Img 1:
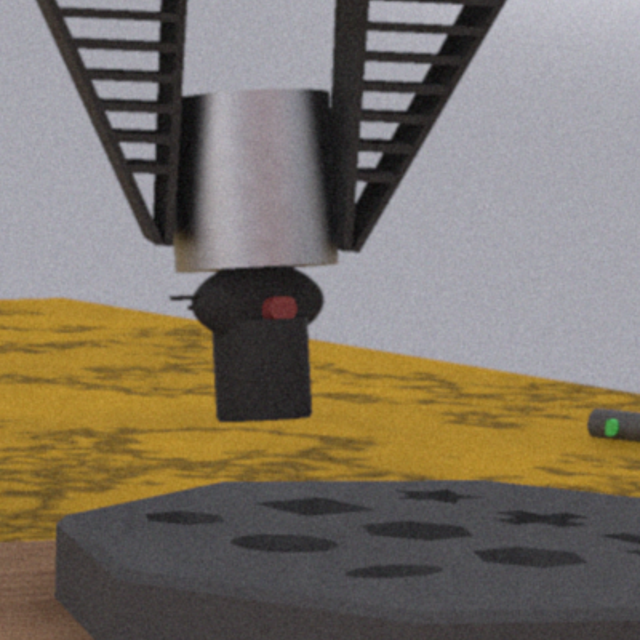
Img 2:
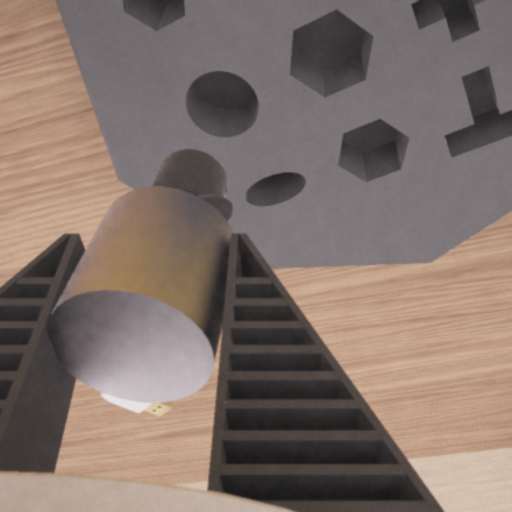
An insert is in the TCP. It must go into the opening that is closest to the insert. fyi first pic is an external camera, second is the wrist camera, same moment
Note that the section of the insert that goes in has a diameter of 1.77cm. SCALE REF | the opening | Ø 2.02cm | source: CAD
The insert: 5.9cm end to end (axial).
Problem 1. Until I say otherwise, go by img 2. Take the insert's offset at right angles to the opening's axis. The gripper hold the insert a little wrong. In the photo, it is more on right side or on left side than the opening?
Left side

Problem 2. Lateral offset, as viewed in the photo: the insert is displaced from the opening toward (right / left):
Left

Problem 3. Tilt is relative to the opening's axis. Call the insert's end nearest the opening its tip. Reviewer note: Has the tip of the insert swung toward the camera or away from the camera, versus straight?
The tip has swung 5° away from the camera.

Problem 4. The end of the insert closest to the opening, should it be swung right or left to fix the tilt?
It should be swung left.

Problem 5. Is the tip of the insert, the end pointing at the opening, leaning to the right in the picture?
Yes

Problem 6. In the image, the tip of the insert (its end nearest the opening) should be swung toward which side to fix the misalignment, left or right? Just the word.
left

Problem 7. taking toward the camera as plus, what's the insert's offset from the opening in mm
-8 mm

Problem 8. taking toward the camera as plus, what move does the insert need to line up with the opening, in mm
+8 mm

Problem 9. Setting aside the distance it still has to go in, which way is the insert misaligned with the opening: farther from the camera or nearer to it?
Farther
